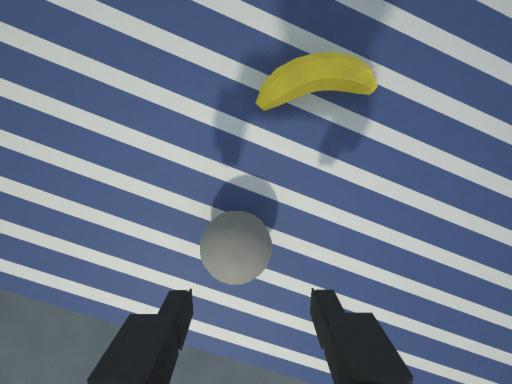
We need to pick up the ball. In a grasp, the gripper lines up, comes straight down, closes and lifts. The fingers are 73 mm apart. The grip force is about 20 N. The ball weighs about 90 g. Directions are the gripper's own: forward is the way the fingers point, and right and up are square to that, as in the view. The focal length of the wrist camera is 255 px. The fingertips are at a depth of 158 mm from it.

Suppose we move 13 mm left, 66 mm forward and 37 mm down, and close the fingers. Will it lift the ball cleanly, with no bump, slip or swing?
No.

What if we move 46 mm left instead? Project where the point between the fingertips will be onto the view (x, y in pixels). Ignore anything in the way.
(177, 301)

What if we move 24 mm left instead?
(213, 300)

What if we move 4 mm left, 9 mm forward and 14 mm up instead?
(244, 272)
